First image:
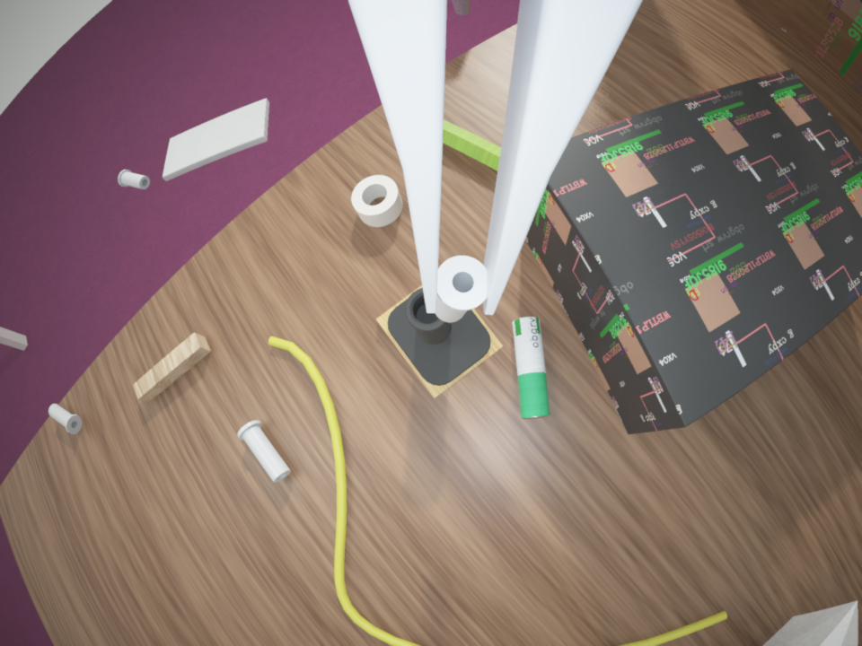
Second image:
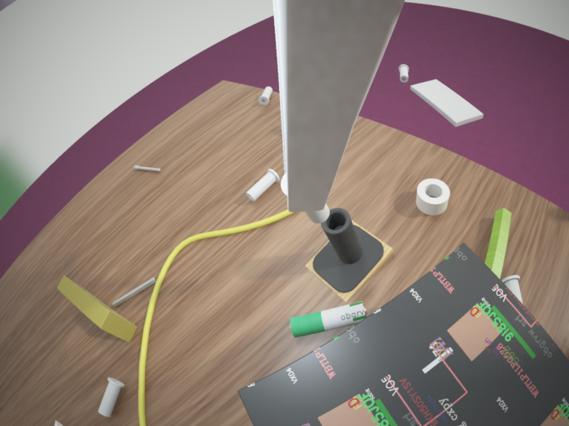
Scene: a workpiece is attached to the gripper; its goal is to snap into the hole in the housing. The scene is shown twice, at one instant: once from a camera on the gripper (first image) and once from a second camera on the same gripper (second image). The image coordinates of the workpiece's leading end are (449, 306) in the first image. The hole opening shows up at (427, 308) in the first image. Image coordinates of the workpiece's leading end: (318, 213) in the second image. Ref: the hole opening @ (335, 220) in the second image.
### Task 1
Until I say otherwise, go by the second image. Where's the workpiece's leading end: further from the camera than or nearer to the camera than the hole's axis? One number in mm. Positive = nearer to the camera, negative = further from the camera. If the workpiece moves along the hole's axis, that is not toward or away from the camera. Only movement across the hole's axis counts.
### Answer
8.5
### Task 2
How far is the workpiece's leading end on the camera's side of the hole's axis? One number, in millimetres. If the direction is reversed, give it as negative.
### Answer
8.5
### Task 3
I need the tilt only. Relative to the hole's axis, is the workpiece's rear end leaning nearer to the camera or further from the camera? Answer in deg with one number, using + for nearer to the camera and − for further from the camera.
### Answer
7
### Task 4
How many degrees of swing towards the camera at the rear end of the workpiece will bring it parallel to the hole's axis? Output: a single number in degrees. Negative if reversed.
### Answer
-7
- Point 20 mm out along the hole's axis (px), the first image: (423, 298)
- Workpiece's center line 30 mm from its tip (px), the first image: (461, 285)
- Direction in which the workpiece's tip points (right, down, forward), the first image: [-0.06, 0.16, 0.99]
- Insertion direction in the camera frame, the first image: [0.07, 0.15, 0.99]
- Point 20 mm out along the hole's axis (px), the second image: (326, 202)
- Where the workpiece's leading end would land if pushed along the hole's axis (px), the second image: (331, 235)
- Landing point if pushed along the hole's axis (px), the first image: (450, 319)
